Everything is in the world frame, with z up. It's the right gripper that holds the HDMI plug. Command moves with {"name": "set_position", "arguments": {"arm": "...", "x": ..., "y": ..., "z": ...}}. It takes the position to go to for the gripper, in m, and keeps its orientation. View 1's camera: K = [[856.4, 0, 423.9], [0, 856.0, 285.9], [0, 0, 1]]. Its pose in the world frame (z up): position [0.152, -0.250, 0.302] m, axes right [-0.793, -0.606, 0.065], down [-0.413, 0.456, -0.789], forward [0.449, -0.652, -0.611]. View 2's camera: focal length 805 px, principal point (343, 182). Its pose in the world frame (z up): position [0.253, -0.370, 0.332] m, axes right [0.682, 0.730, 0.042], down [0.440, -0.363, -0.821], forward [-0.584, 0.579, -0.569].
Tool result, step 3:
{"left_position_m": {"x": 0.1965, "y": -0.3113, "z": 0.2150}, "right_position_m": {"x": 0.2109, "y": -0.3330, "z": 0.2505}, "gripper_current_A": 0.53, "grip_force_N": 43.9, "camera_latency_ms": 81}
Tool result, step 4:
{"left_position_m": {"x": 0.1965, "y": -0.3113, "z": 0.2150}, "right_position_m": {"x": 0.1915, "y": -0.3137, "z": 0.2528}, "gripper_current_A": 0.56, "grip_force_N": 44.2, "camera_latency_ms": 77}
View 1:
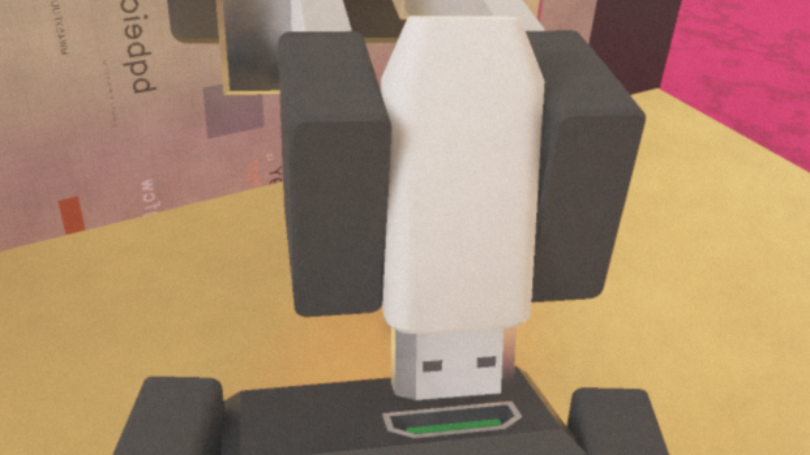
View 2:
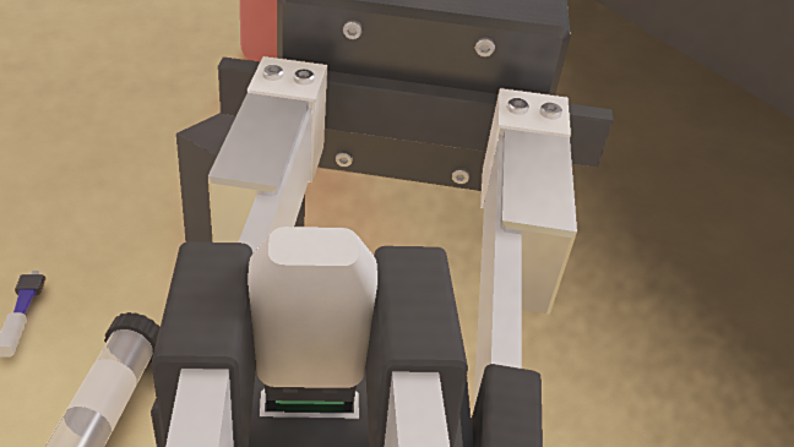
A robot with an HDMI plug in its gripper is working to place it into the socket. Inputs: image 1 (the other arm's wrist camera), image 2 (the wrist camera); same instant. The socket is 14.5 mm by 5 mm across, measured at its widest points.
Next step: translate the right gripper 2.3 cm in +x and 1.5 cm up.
{"name": "set_position", "arguments": {"arm": "right", "x": 0.2145, "y": -0.3137, "z": 0.2678}}
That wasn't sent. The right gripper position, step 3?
{"x": 0.2109, "y": -0.3330, "z": 0.2505}
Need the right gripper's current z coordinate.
0.2528
